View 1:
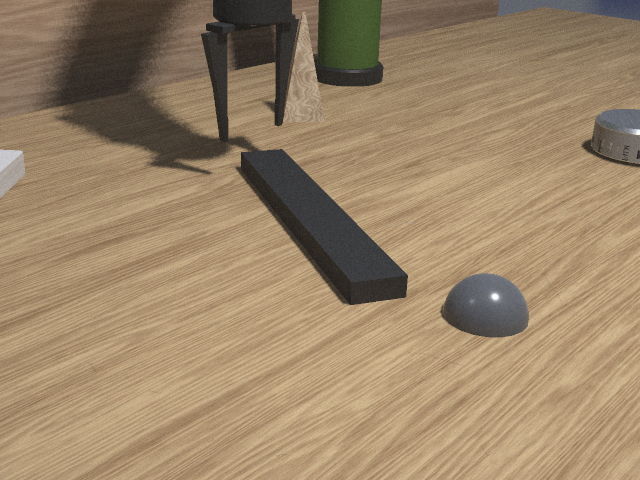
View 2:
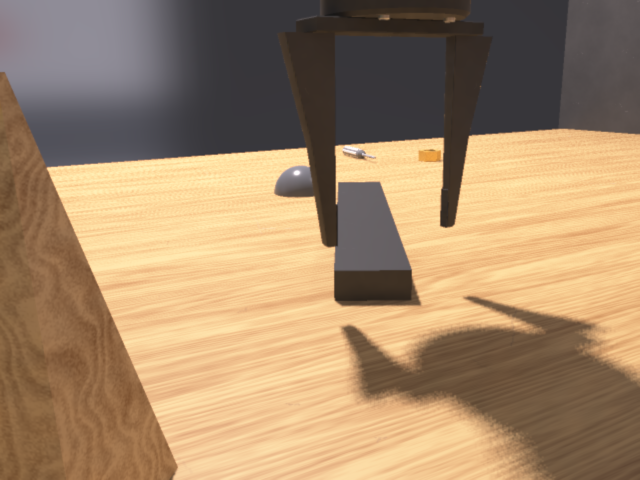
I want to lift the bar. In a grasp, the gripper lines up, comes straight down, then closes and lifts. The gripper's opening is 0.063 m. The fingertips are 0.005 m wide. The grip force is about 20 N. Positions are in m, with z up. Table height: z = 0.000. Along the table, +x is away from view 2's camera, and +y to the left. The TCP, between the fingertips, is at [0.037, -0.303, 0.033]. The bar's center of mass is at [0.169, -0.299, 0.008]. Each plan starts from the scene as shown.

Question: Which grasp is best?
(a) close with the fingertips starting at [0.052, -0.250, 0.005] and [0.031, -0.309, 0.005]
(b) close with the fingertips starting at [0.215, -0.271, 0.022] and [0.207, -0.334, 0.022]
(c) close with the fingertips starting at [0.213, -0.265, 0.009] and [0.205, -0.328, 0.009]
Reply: (c)

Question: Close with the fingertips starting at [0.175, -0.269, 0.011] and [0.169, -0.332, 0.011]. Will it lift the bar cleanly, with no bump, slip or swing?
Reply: Yes

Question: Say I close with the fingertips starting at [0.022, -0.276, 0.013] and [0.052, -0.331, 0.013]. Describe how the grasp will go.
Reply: It slips out as the fingers close.

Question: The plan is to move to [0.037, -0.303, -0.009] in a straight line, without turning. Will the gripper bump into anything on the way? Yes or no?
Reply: Yes

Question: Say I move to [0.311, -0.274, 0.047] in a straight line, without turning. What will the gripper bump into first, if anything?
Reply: Nothing

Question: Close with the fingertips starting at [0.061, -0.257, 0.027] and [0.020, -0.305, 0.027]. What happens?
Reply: The fingers miss it, and close on air.

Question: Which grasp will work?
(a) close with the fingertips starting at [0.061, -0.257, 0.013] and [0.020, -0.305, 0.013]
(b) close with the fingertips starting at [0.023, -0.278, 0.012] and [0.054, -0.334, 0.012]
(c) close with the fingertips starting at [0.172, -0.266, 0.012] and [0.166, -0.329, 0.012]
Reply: (c)

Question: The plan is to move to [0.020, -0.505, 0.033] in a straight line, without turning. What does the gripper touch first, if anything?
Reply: Nothing

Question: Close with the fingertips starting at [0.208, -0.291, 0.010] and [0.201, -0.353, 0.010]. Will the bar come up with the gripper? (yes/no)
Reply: no

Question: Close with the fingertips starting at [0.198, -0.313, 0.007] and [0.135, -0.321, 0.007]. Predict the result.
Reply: A finger hits the bar on the way in.
